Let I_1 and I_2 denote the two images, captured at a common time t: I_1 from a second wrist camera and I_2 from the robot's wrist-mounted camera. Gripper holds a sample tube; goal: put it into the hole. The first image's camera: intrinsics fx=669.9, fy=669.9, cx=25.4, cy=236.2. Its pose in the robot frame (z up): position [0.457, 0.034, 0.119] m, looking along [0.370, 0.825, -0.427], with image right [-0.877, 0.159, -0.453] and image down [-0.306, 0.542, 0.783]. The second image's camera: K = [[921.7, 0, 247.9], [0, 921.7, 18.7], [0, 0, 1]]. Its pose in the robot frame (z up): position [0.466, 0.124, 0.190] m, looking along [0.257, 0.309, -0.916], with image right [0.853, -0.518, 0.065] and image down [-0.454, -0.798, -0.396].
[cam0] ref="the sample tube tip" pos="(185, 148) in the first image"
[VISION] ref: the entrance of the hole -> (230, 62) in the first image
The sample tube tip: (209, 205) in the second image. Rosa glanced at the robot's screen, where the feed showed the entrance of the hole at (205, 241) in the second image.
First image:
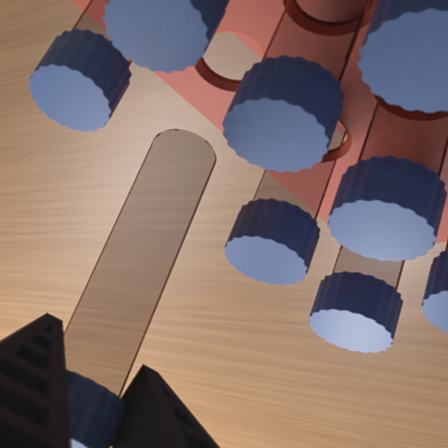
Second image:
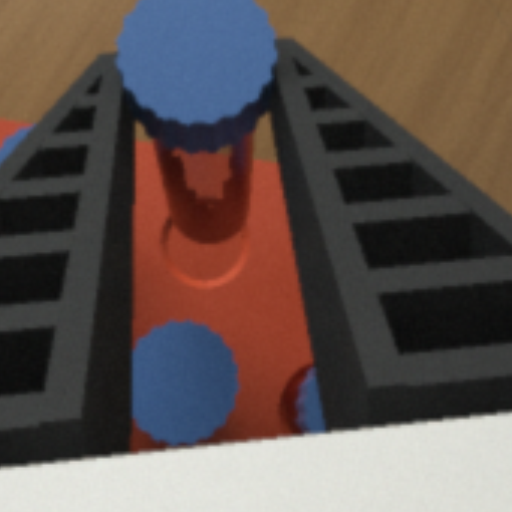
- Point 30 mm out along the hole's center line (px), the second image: (209, 211)
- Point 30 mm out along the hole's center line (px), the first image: (185, 155)
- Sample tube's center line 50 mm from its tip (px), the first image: (98, 347)
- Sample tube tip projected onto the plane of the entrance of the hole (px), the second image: (206, 232)

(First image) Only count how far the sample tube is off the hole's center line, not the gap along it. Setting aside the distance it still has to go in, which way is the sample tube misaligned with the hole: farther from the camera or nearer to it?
Farther

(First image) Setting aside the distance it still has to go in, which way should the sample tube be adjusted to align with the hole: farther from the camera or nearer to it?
Nearer

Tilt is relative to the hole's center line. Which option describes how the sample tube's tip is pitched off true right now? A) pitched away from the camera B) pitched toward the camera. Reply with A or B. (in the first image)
B

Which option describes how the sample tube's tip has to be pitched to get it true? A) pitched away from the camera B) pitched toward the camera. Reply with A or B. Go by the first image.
A
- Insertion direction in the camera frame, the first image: [0.45, -0.78, 0.43]
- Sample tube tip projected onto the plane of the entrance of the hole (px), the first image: (225, 66)
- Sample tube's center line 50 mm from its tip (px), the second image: (201, 107)
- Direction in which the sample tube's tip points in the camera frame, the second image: [-0.02, 0.44, 0.90]

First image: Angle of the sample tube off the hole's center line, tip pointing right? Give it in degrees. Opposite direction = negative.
-1.9
